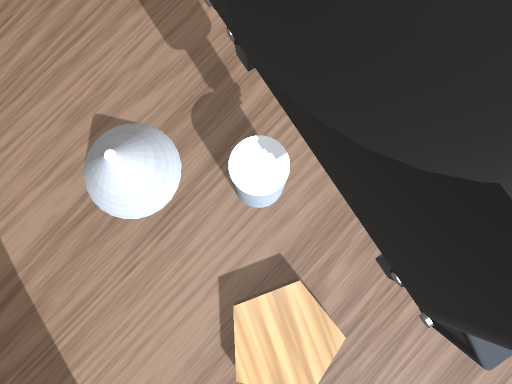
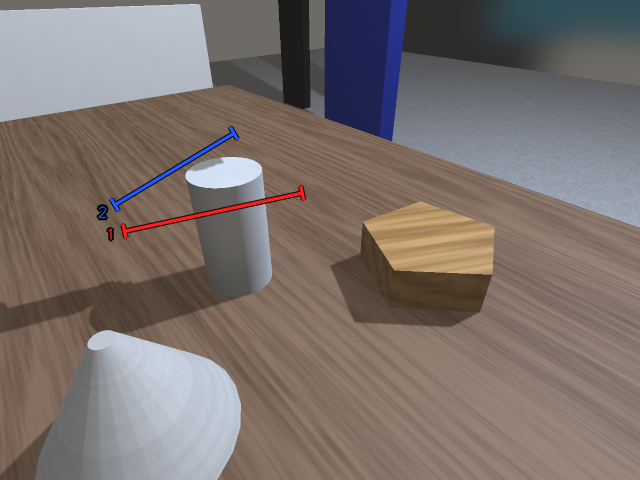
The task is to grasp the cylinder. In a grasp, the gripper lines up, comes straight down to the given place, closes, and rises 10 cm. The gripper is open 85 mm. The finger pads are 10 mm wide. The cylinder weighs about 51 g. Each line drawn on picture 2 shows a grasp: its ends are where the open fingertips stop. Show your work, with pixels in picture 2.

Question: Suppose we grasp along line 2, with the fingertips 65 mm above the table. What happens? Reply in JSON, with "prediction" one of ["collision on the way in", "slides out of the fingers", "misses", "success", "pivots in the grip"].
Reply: Open fingertips: (114, 204) and (233, 133)
Way in: clear.
Between the pads: nothing. They close 3 mm short of it.
Answer: {"prediction": "misses"}
